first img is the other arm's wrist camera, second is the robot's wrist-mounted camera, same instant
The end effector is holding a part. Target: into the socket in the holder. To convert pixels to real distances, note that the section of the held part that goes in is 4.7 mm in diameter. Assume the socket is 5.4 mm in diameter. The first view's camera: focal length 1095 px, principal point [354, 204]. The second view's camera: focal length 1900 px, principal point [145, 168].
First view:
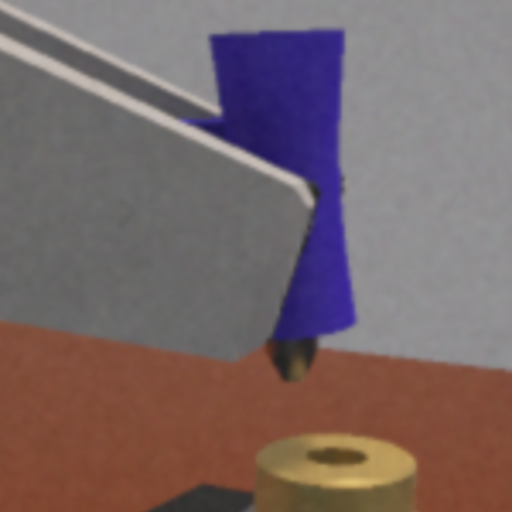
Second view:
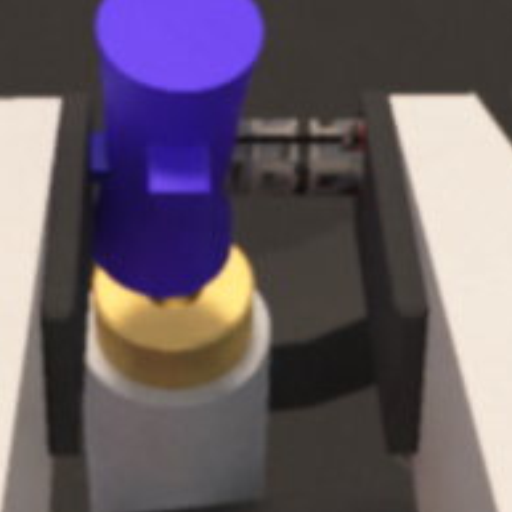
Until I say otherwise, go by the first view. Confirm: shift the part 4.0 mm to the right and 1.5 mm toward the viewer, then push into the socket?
Not yet. Tilt the part's rear end 5° to the right and 3° away from the viewer, pivoting on its tip. Then make that move, and push it straight in.
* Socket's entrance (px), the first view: [336, 455]
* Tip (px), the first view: [293, 378]
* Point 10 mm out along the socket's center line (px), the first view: [342, 340]
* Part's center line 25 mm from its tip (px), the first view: [279, 89]
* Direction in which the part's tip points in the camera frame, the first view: [0.04, 0.99, 0.13]
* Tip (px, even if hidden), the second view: [157, 273]
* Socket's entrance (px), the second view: [173, 282]
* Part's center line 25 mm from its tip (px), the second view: [175, 71]
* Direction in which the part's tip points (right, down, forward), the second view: [-0.05, 0.61, 0.79]
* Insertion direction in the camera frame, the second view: [0.02, 0.68, 0.74]
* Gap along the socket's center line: 6.2 mm
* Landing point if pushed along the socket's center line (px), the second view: [159, 321]
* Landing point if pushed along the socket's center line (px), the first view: [290, 448]
